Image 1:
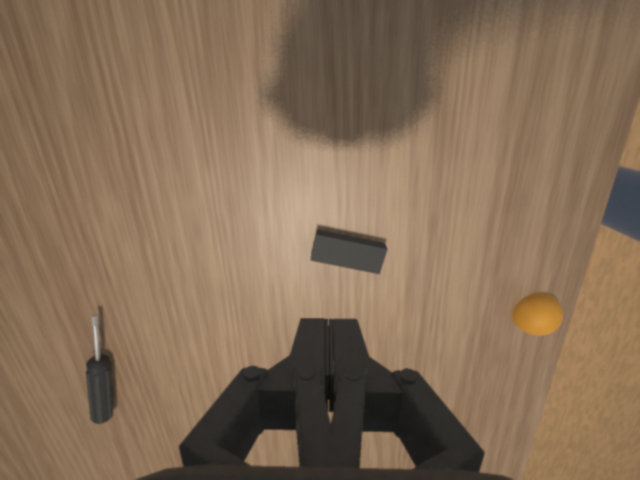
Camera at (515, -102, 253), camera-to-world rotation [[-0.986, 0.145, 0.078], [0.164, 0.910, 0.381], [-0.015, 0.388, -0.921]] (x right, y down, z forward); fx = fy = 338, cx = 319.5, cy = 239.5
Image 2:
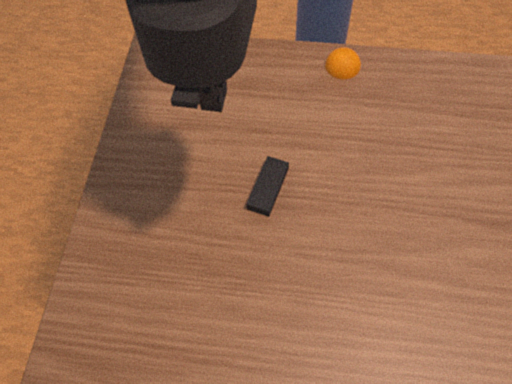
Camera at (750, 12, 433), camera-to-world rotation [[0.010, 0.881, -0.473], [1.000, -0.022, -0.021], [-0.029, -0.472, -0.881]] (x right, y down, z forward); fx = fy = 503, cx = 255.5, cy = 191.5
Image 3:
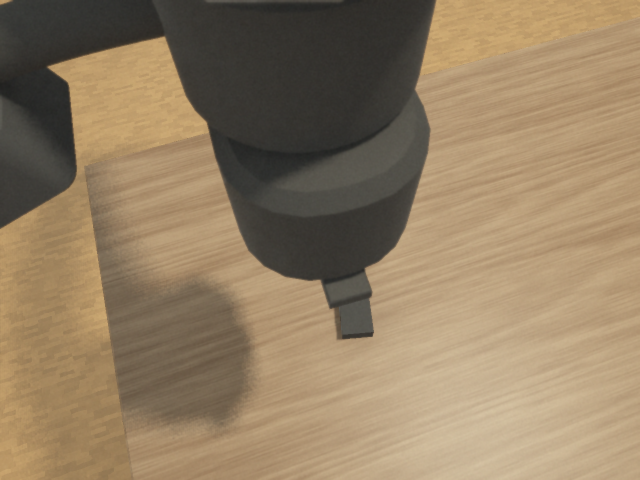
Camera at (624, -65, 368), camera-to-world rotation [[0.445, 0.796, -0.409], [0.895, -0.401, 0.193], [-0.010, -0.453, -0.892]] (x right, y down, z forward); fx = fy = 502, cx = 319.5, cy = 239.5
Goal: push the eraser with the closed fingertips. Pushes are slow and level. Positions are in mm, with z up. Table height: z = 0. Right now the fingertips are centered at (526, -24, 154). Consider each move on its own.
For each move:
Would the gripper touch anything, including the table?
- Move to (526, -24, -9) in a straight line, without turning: Yes.
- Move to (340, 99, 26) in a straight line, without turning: No.
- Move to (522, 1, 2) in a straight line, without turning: Yes.
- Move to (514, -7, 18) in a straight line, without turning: No.
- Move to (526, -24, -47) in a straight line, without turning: Yes.
